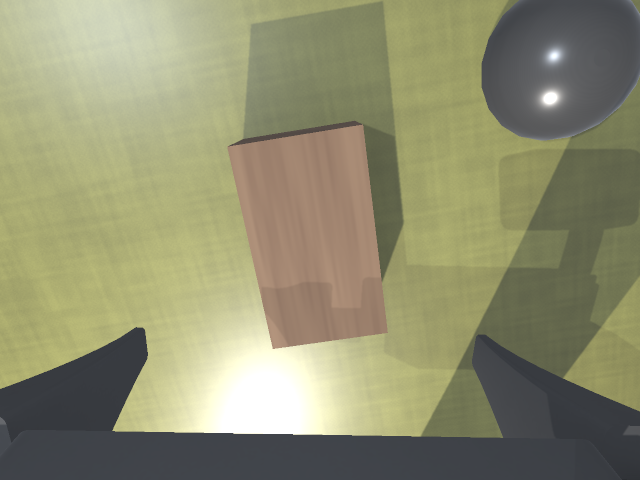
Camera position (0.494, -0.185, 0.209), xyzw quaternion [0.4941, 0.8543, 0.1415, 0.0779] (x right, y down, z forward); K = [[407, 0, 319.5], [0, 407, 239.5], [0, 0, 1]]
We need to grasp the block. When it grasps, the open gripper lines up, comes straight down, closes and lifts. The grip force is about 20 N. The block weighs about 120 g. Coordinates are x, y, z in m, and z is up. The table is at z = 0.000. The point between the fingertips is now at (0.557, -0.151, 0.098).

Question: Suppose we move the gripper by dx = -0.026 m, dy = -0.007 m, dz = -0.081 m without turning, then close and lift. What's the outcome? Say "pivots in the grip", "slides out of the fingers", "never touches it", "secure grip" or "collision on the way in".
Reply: secure grip

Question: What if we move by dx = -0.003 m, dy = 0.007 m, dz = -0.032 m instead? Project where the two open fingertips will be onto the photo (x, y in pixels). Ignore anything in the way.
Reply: (198, 298) and (462, 304)

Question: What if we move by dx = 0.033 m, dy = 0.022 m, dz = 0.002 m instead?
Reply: (168, 447) and (469, 452)

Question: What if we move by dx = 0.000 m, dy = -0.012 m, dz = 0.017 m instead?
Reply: (80, 358) and (462, 366)

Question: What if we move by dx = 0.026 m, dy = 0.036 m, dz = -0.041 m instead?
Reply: (237, 368) and (469, 373)
